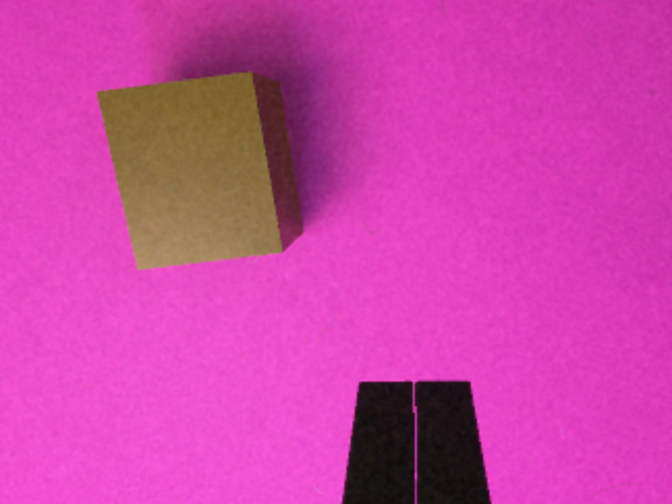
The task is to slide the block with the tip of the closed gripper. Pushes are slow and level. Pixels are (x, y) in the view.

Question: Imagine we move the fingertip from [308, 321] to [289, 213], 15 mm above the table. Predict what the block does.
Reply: It slides, and turns counterclockwise by about 15° (seen from above).
